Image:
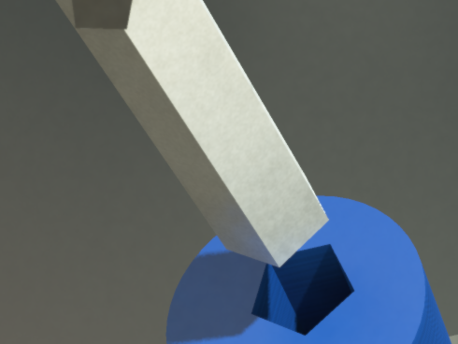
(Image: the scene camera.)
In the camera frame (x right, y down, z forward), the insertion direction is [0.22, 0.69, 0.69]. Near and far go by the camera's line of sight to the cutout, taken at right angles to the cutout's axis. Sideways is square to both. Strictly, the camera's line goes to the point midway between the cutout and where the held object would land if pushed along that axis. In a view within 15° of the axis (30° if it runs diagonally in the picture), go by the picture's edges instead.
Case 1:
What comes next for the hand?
Tilt the grasped peg's back end 4 degrees right, pivoting on its tip. Move the grasped peg 1.4 mm left and 1.3 mm closer to the camera. Then slide it straight in.

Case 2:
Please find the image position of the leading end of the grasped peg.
[277, 222]

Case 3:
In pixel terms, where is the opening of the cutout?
[301, 287]

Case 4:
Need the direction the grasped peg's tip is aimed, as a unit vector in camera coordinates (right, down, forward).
[0.30, 0.67, 0.68]

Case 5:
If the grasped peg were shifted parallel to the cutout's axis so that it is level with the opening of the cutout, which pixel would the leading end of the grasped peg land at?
[305, 280]
